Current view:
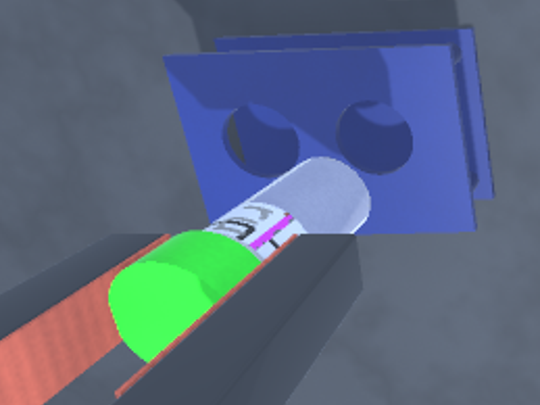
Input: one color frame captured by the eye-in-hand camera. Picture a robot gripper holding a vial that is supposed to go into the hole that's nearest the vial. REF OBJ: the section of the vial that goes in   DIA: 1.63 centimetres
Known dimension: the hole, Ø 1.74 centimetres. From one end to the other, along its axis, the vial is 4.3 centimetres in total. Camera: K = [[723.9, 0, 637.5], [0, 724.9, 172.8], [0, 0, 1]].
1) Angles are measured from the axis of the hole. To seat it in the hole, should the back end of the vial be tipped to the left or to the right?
right
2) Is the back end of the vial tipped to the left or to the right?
left
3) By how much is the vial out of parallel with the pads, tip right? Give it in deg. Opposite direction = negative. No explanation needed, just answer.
7
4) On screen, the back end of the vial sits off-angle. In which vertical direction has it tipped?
Down
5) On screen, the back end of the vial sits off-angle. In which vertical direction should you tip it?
Up
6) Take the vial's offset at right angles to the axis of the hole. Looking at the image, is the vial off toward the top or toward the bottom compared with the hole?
It's off toward the bottom of the image.
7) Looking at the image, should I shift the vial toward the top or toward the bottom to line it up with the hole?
Shift it toward the top of the image.
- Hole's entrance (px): (374, 138)
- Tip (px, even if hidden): (332, 193)
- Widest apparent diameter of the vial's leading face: 78 px
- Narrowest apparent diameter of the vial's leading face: 61 px
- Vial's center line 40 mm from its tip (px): (190, 310)
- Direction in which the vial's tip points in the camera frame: [0.13, -0.39, 0.91]
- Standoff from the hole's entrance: 23 mm
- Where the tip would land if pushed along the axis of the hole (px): (376, 153)
